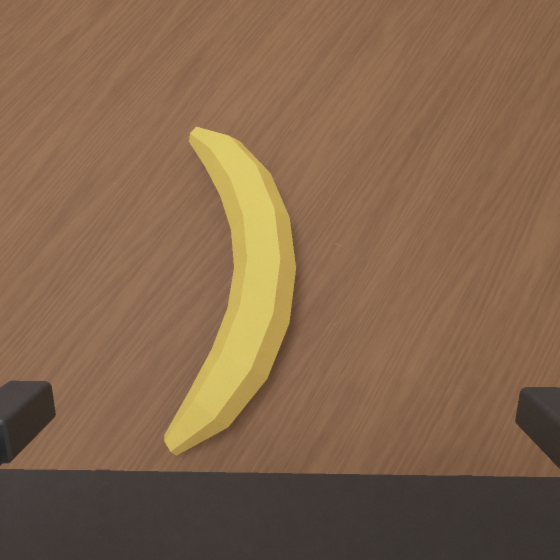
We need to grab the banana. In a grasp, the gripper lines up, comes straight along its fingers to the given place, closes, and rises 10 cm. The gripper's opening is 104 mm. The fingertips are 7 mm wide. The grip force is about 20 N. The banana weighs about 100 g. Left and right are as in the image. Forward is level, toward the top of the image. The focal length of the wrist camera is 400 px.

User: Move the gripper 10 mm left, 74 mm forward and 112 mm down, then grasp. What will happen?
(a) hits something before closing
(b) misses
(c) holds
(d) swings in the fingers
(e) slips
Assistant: c

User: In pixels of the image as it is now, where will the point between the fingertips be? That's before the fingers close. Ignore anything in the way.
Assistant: (264, 258)
